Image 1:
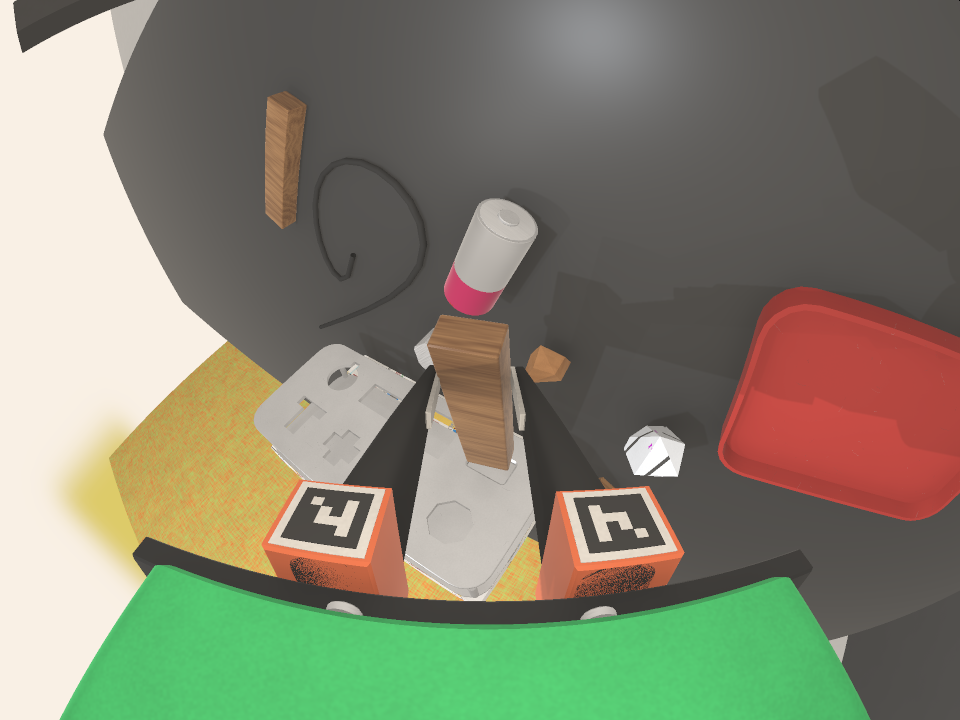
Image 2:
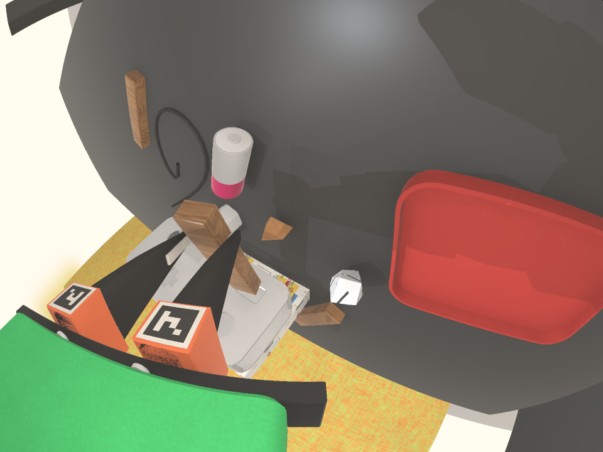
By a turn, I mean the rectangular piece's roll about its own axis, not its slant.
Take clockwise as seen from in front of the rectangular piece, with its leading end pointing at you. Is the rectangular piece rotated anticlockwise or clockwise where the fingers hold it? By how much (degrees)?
15.3° anticlockwise

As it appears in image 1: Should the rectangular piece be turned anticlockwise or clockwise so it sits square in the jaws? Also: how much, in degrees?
15.3° anticlockwise

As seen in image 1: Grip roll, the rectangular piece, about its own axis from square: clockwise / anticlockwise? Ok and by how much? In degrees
15.3° clockwise

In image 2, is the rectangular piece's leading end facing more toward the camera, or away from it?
Away

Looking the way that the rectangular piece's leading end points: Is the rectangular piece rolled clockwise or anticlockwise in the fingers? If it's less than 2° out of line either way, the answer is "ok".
Clockwise
